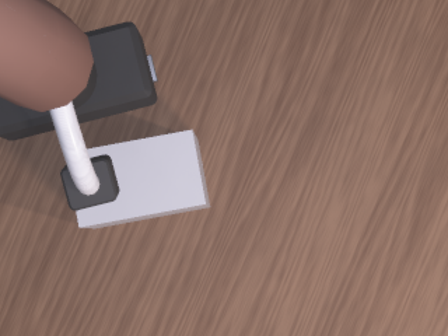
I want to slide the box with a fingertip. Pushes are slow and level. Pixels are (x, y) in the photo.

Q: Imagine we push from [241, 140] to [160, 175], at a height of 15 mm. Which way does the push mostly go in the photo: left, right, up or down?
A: left

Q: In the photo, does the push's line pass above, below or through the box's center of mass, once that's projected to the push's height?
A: Through it

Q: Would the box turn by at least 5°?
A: No.
